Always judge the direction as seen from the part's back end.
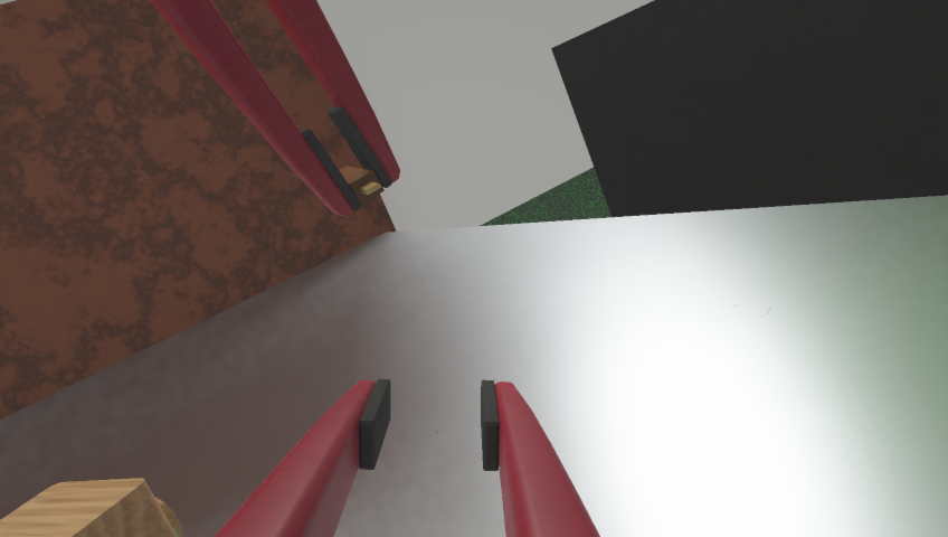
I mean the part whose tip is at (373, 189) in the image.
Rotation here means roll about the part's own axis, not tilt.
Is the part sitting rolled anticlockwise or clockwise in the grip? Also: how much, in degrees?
6° anticlockwise
